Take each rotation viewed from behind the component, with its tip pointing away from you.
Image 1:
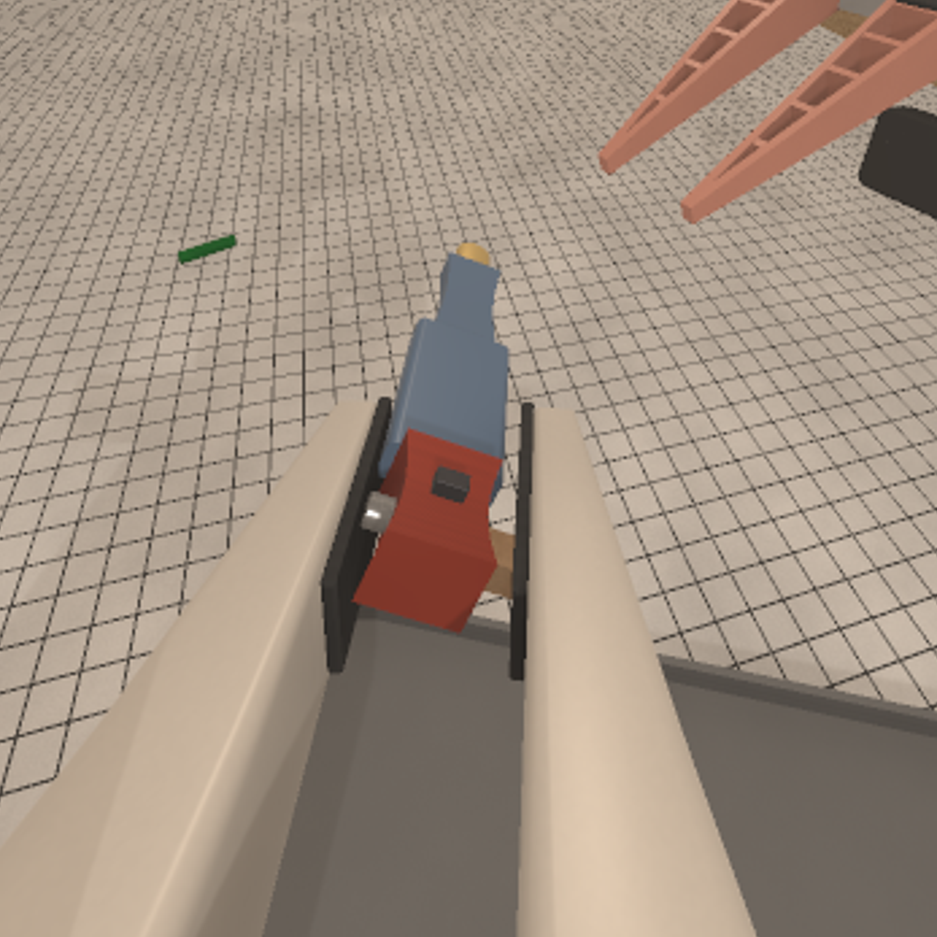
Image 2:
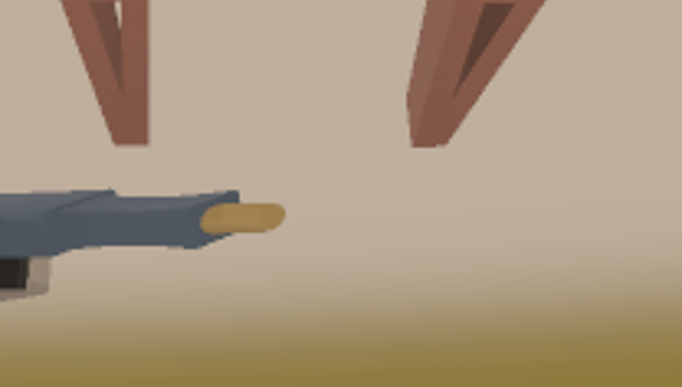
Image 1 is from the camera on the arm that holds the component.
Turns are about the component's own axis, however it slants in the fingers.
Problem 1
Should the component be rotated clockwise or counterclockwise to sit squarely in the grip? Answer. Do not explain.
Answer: Counterclockwise
